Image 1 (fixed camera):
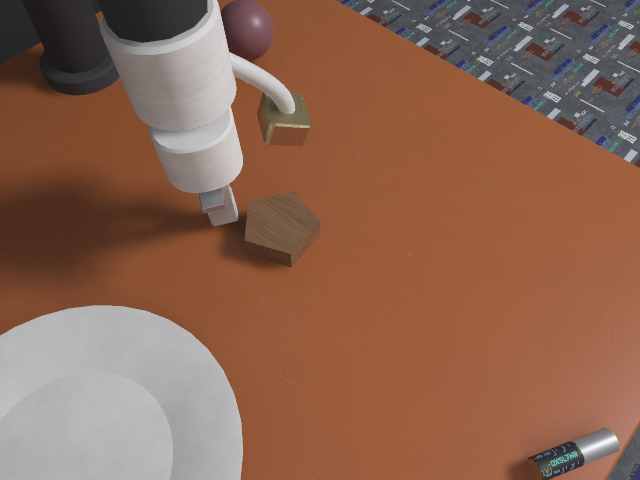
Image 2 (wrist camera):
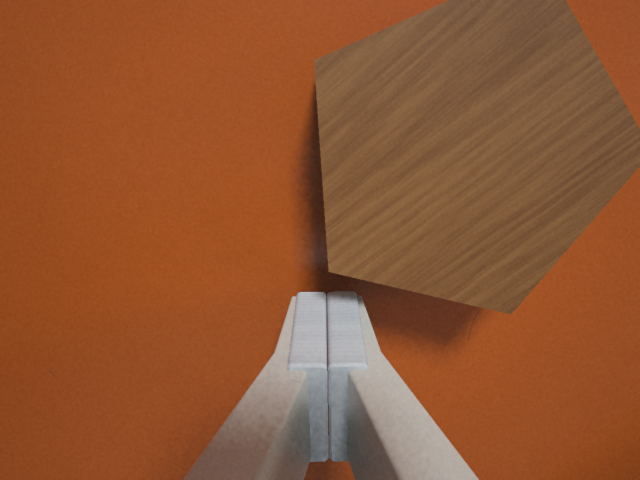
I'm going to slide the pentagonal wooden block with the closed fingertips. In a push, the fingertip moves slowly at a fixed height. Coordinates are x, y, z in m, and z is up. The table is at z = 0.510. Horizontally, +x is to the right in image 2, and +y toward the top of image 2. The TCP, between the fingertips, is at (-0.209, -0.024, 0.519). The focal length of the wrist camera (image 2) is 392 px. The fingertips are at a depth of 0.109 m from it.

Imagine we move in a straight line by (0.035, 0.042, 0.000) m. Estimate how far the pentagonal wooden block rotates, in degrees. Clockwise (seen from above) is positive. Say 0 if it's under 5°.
-15
